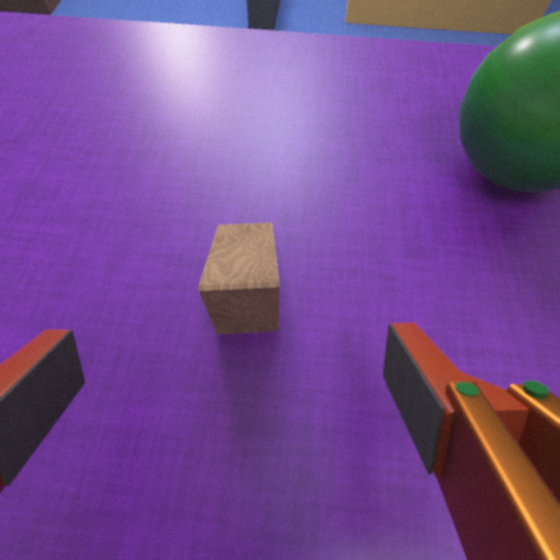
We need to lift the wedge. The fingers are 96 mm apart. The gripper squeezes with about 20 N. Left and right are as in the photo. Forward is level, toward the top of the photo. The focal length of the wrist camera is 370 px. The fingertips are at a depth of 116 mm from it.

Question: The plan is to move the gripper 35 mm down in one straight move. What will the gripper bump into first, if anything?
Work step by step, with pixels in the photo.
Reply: Path of the gripper's tip: (233, 353) to (242, 379)
Height above the table: 34 mm to -1 mm
After 27 mm, a finger hits the table at (368, 392).
Answer: The table
